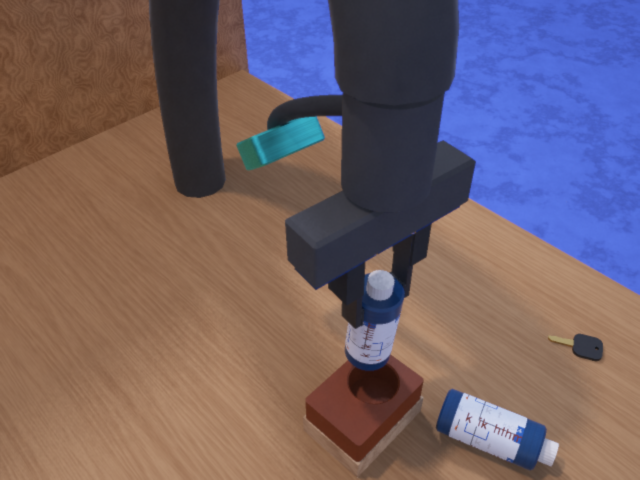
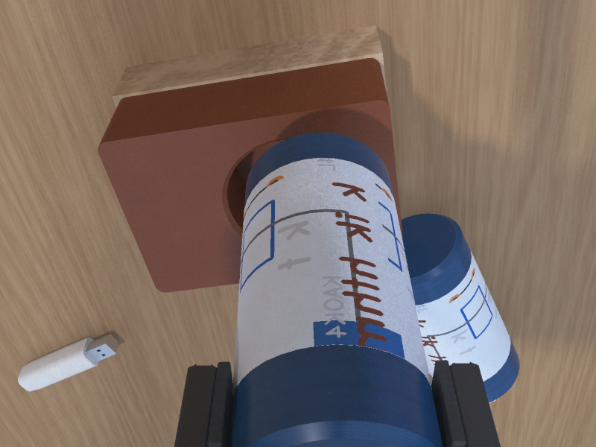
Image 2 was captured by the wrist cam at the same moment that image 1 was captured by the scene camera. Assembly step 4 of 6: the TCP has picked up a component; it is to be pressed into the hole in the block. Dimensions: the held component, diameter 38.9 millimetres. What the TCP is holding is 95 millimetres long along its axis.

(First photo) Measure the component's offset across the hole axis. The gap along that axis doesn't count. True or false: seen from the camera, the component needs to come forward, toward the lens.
True
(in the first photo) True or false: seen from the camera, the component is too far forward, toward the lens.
False
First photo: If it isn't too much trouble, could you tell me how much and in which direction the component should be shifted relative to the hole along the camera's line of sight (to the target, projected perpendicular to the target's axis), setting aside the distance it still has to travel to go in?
17 mm toward the camera
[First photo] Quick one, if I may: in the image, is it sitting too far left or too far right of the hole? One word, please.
left
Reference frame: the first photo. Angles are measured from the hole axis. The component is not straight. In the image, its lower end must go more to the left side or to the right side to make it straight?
right
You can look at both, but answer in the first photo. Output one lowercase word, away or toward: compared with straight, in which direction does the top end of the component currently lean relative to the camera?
toward
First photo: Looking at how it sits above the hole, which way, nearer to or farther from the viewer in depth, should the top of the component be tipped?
Away from the viewer
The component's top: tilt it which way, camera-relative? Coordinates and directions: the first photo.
Away from the camera.
